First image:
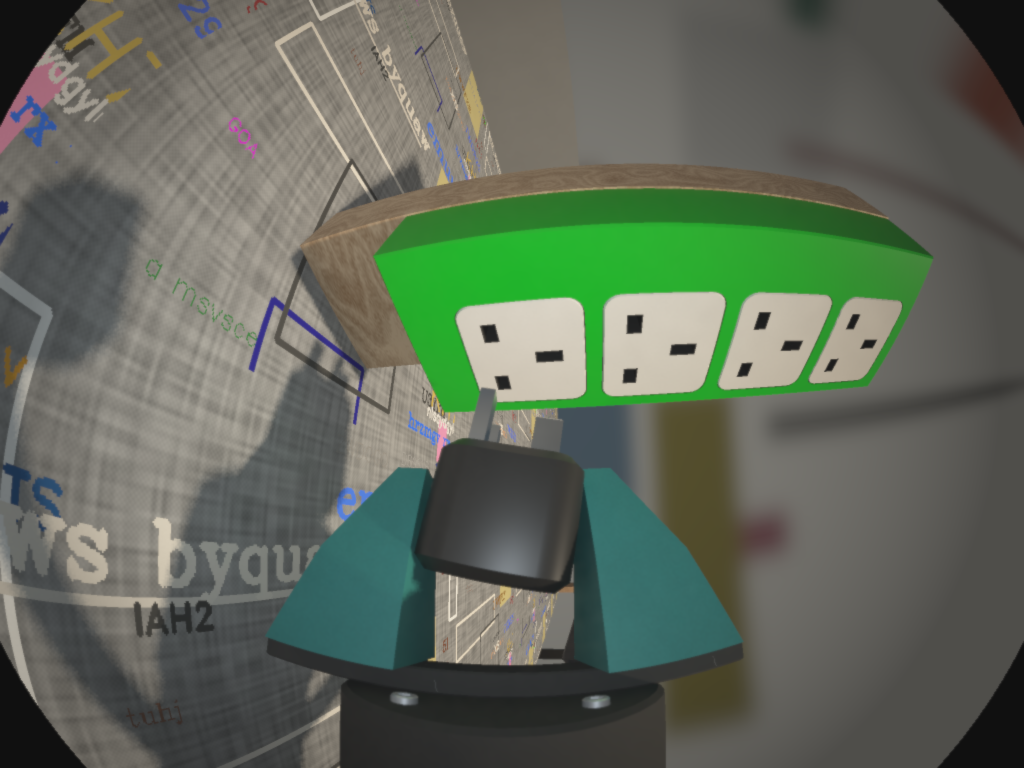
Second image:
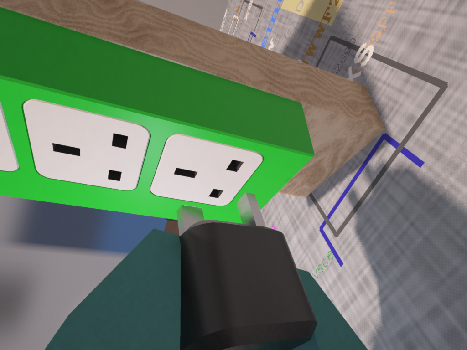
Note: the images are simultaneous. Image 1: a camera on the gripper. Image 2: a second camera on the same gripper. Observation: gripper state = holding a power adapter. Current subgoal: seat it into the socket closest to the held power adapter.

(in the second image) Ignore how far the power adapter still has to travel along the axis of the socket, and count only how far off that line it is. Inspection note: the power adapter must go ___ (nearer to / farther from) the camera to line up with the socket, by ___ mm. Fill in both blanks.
Farther from, 5.1 mm

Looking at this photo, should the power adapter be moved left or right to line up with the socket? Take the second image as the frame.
It should be moved left.

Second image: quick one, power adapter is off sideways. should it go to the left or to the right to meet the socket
to the left

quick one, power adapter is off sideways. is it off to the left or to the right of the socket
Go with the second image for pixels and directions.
to the right

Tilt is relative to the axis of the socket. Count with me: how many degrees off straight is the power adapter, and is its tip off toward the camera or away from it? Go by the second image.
7 degrees, away from the camera.

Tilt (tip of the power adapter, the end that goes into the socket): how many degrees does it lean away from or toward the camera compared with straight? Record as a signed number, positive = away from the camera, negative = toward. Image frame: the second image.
7°

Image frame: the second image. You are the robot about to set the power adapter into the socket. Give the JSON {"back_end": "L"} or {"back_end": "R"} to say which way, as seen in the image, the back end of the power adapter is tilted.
{"back_end": "R"}

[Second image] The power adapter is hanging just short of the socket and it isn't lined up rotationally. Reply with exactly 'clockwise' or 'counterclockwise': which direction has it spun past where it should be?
clockwise
